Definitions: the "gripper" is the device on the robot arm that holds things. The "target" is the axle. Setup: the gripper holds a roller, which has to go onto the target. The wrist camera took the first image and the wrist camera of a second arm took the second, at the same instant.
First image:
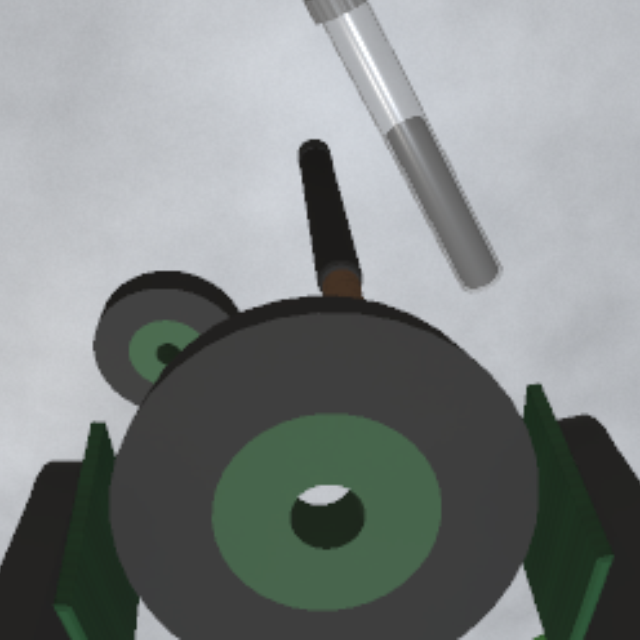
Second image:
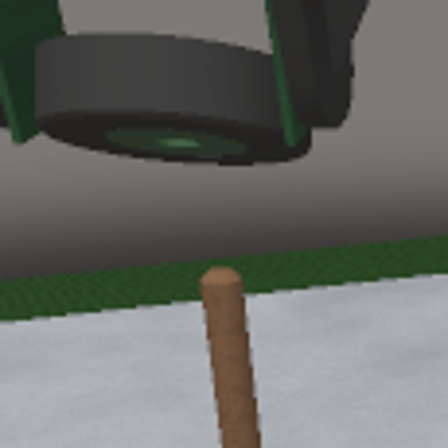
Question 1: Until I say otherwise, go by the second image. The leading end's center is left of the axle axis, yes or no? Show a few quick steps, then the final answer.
Leading end at (176,143), axle at (219,270)
Gap along the axis ≈ 18.4 mm
Pushed straight on, it lands at (192,258)
Its miss has a component of 26.1 px left
Scale that way ≈ 6.48 px/mm
Offset = 26.1 / 6.48 = 4.0 mm
So: Yes

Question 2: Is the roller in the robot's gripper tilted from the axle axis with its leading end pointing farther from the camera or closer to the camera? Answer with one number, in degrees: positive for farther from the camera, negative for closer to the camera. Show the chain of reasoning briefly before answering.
If it were straight, the roller would be seen about 82° from end-on
It's seen about 99° from end-on
Its back end leans 99 - 82 = 17° farther from the camera, so its leading end points closer to the camera
So: -17

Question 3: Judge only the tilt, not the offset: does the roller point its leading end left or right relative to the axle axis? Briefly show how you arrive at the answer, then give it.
Leading end at (176,143)
10 mm back along its center line: (177,77)
If it were straight, that would be at (167,76)
The difference has a component of 9.4 px right
At about 6.72 px/mm, that's 9.4 / 6.72 = 1.4 mm
Its back end leans asin(1.4 / 10) = 8° that way, so its leading end points left
So: Left

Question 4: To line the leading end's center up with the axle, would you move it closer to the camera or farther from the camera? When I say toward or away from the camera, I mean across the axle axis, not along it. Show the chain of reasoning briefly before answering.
The second image: leading end at (176,143), axle at (219,270)
The first image: leading end at (320,475), axle at (369,420)
Let g be the gap along the axis, d the offset away from the second image's camera, and s the offset to the right in the second image
s ≈ -4.0 mm
In the second image it looks 20.0 mm out along the axis: 0.97 g + 0.23 d = 20.0
In the first image it looks 5.1 mm out along the axis: 0.62 g - 0.76 d - 0.2 s = 5.1
Solving: g = 18.4 mm, d = 9.4 mm
So: Closer
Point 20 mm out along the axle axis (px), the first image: (390,522)
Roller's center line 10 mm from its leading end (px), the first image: (326,511)
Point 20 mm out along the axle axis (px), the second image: (203,139)
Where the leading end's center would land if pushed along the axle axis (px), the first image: (310,383)

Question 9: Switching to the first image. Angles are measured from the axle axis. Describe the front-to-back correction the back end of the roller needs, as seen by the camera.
Leaning away from the camera

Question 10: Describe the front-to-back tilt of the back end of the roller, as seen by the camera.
Leaning toward the camera

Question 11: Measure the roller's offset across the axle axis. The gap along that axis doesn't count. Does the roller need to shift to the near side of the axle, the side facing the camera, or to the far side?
far

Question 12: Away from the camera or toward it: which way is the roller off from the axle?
toward
